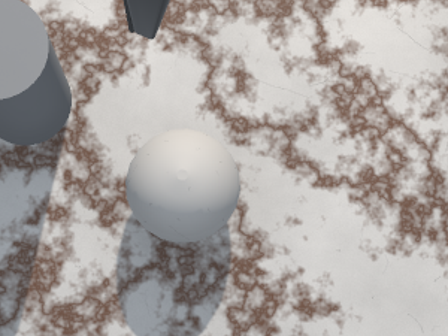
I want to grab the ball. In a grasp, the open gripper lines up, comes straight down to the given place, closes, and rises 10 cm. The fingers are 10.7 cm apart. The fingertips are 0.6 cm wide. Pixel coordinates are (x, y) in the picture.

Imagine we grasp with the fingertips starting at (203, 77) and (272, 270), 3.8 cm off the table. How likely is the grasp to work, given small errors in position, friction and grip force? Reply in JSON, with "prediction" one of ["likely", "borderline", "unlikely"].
{"prediction": "unlikely"}
